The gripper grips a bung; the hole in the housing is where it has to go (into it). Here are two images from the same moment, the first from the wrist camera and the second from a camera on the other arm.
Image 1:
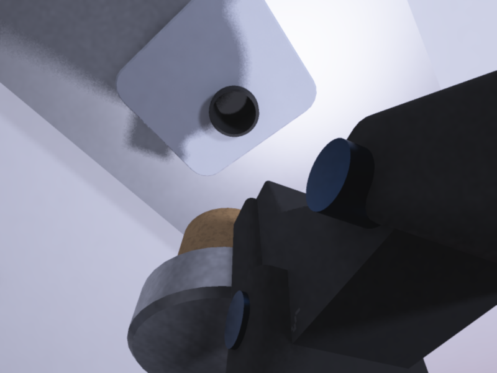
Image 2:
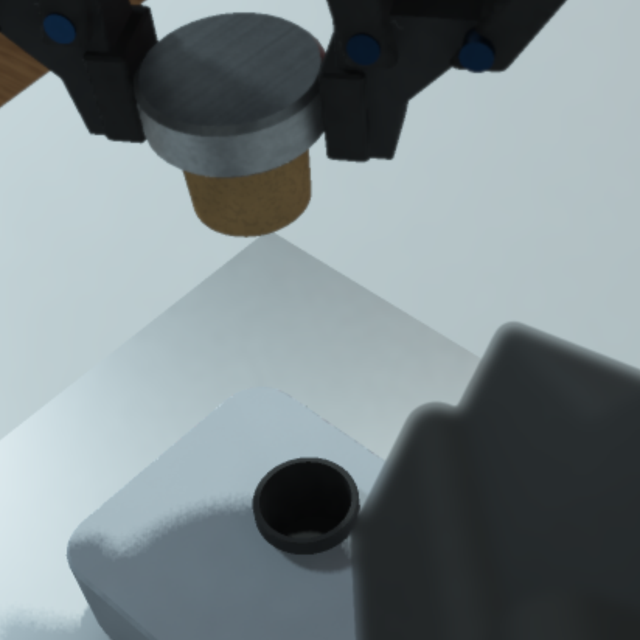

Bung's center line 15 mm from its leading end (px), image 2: (238, 117)
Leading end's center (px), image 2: (252, 195)
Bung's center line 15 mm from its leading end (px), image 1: (224, 303)
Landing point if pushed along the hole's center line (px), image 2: (305, 499)
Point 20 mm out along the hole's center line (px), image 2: (295, 444)
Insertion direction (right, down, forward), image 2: [0.07, 0.55, 0.83]
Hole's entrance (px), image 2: (305, 499)
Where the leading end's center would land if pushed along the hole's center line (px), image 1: (234, 113)
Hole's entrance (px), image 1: (234, 113)
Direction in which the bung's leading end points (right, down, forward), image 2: [0.08, 0.55, 0.83]
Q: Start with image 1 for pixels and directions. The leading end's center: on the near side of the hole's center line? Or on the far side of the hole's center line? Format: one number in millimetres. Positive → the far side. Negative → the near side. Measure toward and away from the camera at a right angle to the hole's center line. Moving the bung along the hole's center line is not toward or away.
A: 0.0
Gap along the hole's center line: 85.9 mm
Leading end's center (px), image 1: (227, 242)
